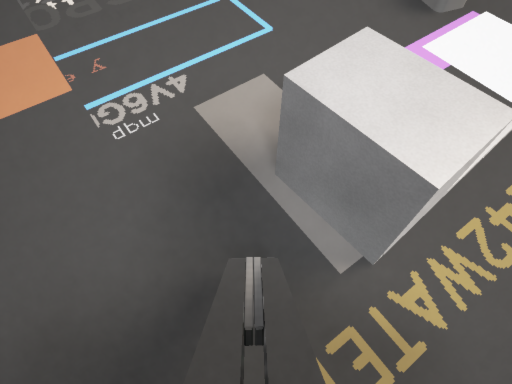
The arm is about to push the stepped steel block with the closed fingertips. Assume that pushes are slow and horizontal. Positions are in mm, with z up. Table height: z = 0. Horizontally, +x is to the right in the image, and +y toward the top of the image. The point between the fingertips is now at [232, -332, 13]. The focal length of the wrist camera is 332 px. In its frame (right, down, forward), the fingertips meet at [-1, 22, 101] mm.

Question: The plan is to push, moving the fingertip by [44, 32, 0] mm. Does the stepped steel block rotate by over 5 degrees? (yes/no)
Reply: yes

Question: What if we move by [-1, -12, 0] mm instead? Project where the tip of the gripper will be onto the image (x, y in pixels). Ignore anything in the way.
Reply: [250, 304]
